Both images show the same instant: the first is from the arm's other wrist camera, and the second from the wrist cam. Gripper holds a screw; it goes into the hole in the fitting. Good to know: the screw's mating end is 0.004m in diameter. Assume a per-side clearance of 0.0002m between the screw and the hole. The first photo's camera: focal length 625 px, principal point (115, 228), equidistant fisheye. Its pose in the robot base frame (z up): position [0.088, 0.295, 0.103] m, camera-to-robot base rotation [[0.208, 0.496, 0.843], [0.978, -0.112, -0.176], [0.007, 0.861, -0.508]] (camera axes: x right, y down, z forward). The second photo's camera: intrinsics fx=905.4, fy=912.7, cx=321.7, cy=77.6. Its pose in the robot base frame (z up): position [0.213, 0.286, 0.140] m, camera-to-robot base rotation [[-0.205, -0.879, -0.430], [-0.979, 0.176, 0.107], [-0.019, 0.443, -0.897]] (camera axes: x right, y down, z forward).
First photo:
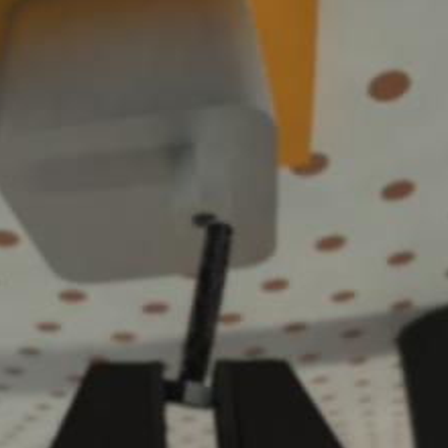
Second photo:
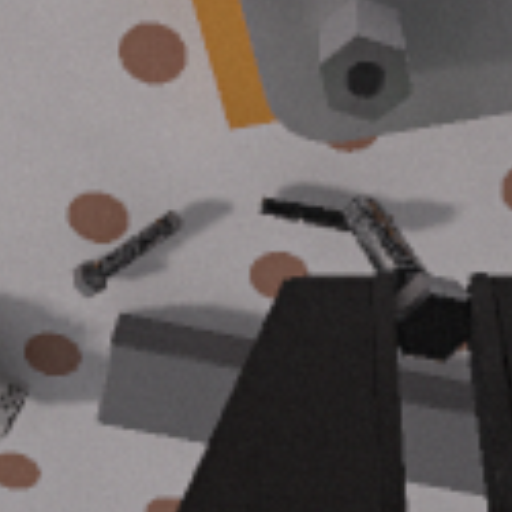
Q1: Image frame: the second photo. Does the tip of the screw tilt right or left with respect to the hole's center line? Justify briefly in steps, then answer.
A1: Tip at (362, 212)
20 mm back along its center line: (422, 304)
If it were straight, that would be at (367, 349)
The difference has a component of 57.1 px right
At about 11.95 px/mm, that's 57.1 / 11.95 = 4.8 mm
Its back end leans asin(4.8 / 20) = 14° that way, so its tip points left
Final answer: left

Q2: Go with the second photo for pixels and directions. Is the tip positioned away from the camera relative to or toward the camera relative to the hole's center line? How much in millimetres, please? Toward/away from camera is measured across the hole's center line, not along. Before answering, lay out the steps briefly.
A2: The second photo: tip at (362, 212), hole at (365, 79)
The first photo: tip at (221, 225), hole at (203, 220)
Let g be the gap along the axis, d the offset away from the second photo's camera, and s the offset to the right in the second photo
s ≈ -1.0 mm
In the second photo it looks 13.7 mm out along the axis: 0.44 g + 0.9 d + 0.01 s = 13.7
In the first photo it looks 0.9 mm out along the axis: 0.86 g - 0.51 d - 0.05 s = 0.9
Solving: g = 7.8 mm, d = 11.4 mm
Final answer: away, 11.4 mm

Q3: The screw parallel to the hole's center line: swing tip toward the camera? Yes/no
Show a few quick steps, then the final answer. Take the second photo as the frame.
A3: Tip at (362, 212)
20 mm back along its center line: (422, 304)
If it were straight, that would be at (367, 349)
The difference has a component of 35.4 px toward the camera
At about 9.33 px/mm, that's 35.4 / 9.33 = 3.8 mm
Its back end leans asin(3.8 / 20) = 11° that way, so its tip points away from the camera
Final answer: yes
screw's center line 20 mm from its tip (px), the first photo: (192, 376)
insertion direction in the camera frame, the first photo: [-0.01, -0.86, 0.51]
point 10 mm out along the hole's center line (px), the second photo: (368, 126)
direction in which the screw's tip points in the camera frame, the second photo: [-0.21, -0.24, 0.95]
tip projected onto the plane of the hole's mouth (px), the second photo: (361, 172)
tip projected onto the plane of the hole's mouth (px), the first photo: (215, 177)

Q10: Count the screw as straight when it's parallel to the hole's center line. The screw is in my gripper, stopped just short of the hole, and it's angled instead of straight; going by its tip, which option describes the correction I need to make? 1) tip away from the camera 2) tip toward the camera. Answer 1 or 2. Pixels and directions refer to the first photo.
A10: 1

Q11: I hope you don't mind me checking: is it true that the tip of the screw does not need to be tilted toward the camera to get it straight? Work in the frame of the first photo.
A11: Yes

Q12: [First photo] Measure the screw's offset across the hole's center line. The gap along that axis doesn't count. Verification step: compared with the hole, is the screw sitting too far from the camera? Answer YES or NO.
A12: NO

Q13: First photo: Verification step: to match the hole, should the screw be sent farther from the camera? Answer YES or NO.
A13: YES
